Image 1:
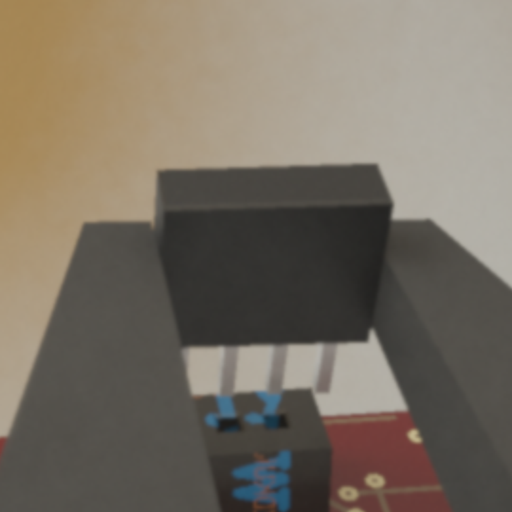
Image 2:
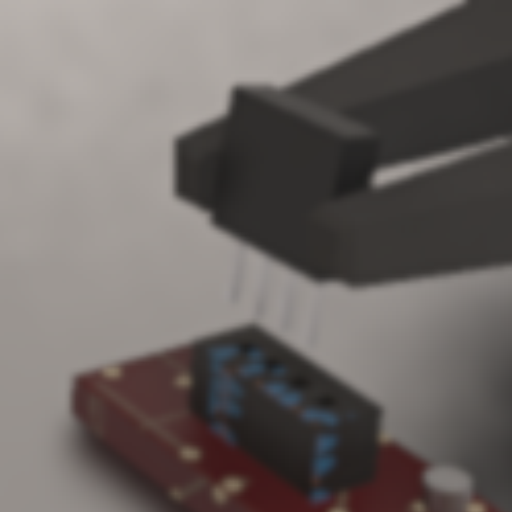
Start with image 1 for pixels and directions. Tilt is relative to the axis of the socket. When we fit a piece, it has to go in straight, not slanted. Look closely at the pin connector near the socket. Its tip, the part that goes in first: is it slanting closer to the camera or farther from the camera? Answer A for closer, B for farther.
B

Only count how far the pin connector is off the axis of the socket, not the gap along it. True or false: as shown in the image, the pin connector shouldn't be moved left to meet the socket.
False

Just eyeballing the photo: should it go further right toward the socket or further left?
It should go further left.

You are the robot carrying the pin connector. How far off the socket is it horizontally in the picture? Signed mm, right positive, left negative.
+4.6 mm

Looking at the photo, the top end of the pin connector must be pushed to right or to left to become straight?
left

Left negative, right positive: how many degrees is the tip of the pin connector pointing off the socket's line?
-4°
